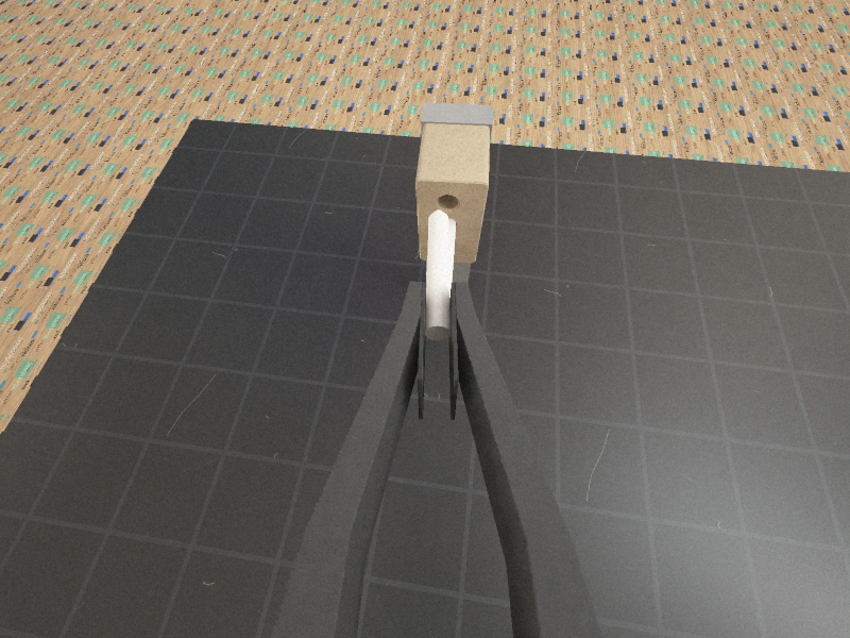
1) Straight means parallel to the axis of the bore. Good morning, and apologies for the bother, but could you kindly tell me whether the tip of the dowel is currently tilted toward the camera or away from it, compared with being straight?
Away

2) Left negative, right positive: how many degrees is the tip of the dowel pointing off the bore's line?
-3°

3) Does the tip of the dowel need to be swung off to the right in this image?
Yes.

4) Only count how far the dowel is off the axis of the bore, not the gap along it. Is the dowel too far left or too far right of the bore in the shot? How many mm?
Left, 3.7 mm
